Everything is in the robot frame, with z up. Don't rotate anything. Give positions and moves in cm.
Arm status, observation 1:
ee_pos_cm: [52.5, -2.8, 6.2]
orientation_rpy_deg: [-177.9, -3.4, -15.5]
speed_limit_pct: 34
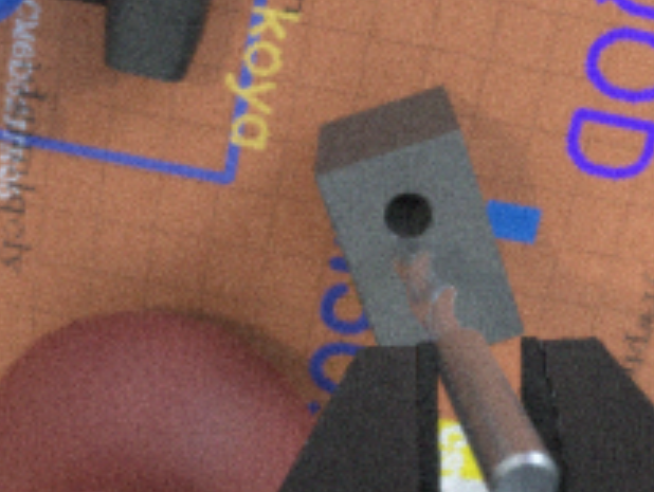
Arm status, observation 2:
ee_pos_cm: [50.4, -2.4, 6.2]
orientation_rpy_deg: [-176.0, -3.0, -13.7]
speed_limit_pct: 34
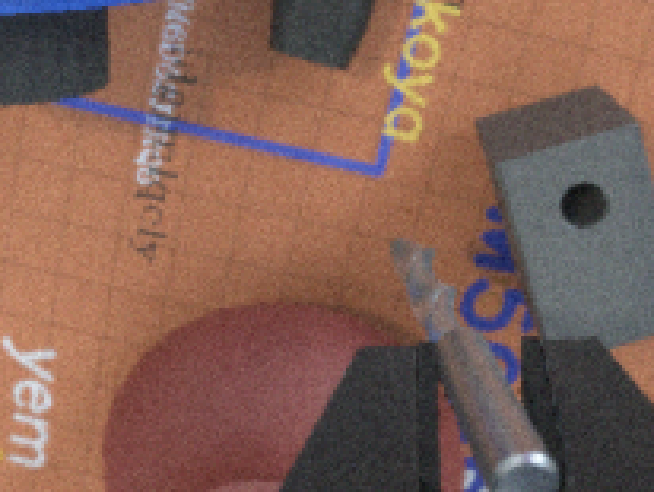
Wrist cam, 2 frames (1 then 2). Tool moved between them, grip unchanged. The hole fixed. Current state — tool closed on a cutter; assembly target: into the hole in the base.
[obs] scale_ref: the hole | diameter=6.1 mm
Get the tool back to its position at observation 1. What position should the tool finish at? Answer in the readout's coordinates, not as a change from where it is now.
[52.5, -2.8, 6.2]

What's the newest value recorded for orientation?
[-176.0, -3.0, -13.7]

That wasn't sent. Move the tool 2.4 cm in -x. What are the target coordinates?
[48.0, -2.4, 6.2]
